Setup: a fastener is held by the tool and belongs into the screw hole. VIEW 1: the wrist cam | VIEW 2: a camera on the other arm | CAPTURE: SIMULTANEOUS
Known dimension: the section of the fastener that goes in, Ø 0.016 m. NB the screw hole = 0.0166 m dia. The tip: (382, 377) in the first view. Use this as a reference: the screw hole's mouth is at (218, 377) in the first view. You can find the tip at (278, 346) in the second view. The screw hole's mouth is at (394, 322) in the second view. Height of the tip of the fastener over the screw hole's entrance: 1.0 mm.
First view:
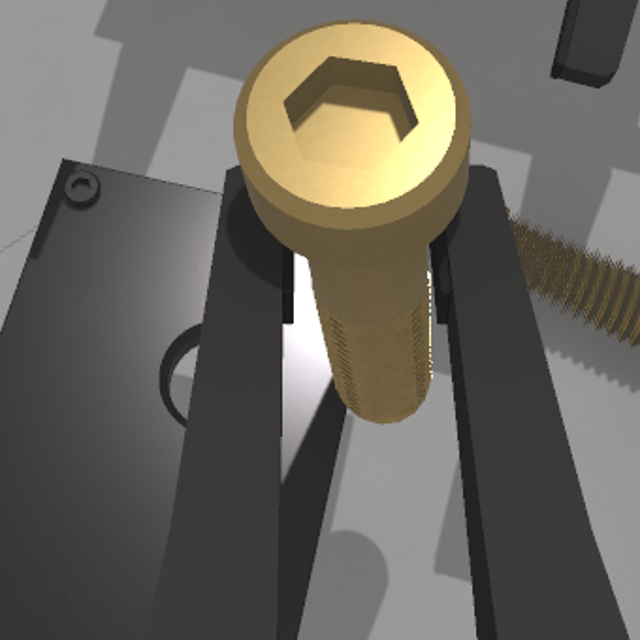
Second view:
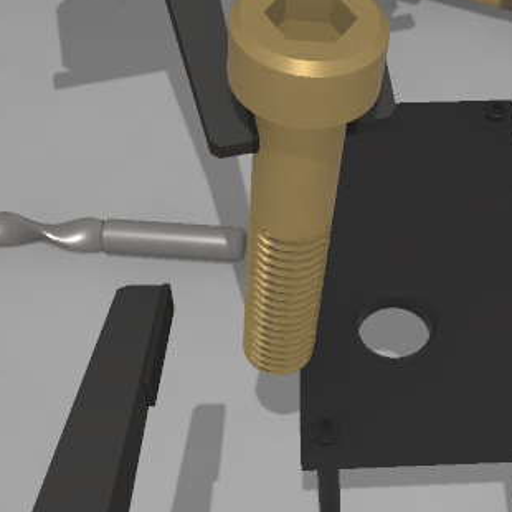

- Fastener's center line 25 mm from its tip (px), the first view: (376, 325)
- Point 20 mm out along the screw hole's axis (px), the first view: (214, 337)
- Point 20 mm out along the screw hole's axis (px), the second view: (397, 269)
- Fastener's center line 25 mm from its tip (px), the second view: (285, 277)
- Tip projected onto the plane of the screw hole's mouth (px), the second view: (278, 349)
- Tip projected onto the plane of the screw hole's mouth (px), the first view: (382, 379)
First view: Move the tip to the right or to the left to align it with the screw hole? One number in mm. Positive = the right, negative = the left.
-26.8
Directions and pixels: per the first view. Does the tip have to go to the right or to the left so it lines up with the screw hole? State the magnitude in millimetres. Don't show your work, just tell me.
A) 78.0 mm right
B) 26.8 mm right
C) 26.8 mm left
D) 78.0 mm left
C
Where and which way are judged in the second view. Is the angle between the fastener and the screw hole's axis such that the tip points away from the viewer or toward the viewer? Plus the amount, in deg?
1 degree toward
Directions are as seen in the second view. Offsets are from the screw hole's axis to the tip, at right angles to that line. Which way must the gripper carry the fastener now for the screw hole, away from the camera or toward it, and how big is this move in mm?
Away from the camera, 6.2 mm.
